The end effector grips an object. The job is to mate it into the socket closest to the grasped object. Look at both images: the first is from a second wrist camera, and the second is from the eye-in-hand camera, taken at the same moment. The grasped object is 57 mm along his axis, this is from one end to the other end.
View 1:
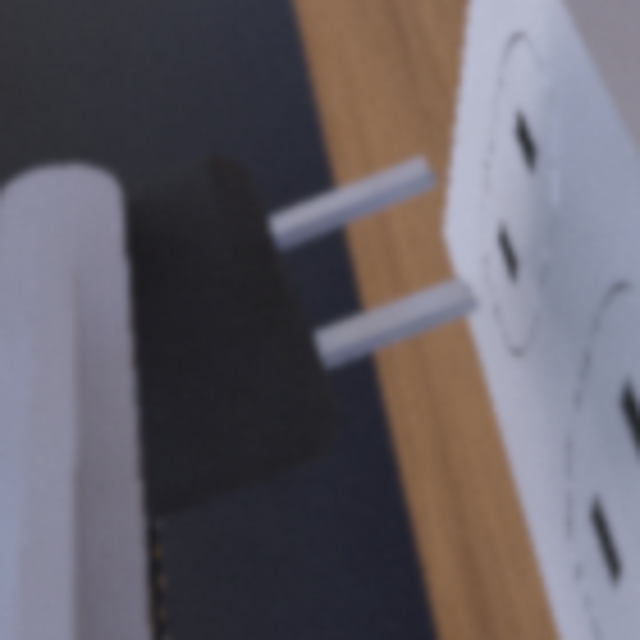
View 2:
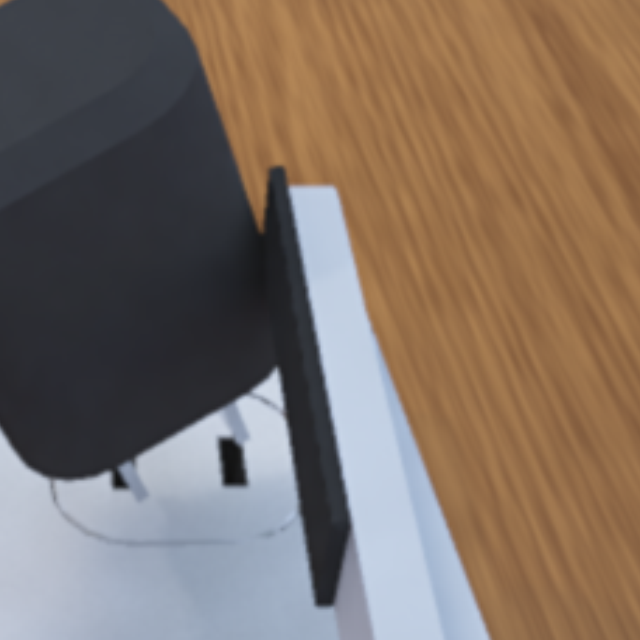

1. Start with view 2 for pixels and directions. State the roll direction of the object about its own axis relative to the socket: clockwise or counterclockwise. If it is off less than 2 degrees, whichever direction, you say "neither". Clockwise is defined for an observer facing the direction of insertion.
counterclockwise
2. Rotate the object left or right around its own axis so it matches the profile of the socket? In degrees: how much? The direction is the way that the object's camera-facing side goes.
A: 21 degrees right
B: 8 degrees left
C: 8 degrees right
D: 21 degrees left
D
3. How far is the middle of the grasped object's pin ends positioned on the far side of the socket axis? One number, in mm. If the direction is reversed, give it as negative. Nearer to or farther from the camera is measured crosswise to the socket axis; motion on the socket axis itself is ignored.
-4.5
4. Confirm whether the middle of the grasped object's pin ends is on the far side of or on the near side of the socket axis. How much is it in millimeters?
near side, 4.5 mm
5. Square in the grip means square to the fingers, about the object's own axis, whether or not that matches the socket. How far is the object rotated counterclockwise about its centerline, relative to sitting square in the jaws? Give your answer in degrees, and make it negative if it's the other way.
+22
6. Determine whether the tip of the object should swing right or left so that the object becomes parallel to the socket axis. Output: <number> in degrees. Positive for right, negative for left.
-17
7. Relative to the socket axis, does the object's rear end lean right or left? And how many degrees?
left, 17 degrees
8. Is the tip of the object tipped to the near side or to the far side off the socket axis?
far side
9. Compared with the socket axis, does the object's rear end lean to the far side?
no
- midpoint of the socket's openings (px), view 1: (516,199)
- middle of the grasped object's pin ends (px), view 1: (451,232)
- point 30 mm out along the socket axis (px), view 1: (202,223)
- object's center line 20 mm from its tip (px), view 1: (251,311)
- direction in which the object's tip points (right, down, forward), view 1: [0.91, -0.34, -0.24]
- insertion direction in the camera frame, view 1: [0.99, -0.06, -0.09]
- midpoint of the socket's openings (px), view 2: (177,462)
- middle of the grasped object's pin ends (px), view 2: (183,452)
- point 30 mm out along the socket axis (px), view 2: (188,269)
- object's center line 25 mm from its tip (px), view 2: (115,315)
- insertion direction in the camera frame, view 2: [0.01, 0.73, 0.69]
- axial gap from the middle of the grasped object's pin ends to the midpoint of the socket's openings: 6.8 mm
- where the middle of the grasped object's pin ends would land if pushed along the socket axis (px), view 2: (180,492)
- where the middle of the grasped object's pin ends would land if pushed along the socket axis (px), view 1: (526,227)
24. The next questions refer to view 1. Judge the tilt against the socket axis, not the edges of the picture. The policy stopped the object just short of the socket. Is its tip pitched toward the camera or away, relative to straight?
Its tip is pitched toward the camera.
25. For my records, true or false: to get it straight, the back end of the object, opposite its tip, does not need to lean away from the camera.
True
